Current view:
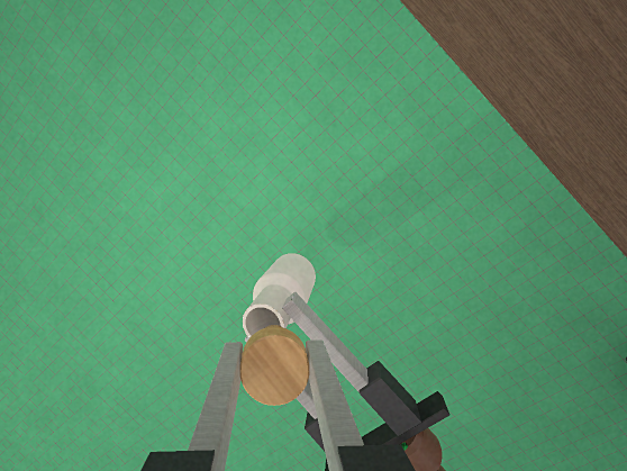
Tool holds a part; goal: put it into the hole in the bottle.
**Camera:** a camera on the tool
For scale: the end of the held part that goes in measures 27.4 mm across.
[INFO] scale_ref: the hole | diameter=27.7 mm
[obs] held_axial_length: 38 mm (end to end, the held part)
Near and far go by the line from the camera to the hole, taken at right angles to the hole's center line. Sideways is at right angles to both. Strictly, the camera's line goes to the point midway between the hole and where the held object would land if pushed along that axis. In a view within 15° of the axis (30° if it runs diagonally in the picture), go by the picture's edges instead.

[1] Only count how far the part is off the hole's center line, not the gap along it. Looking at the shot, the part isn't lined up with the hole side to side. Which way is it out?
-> Right
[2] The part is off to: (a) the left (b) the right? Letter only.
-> b
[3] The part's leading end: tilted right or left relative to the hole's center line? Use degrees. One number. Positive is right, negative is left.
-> -10.7
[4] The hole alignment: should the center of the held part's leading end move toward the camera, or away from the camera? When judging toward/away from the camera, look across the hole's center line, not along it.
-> Away
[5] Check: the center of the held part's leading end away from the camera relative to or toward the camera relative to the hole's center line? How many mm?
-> Toward, 7.6 mm
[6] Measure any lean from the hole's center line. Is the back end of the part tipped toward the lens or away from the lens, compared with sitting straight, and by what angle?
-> Toward the lens, 13.9°
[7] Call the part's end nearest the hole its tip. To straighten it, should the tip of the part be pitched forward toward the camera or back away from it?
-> The tip should be pitched forward toward the camera.
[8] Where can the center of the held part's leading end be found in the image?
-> (274,340)
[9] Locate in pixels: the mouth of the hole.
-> (262,324)
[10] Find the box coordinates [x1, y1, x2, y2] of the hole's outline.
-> [245, 307, 280, 342]
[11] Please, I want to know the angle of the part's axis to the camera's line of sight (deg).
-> 23.8°
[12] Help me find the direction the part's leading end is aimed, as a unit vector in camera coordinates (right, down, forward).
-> [-0.01, 0.00, 1.00]
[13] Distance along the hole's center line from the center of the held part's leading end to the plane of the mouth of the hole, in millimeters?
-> 19.6 mm
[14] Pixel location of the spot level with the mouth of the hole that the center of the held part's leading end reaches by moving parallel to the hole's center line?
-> (281,325)
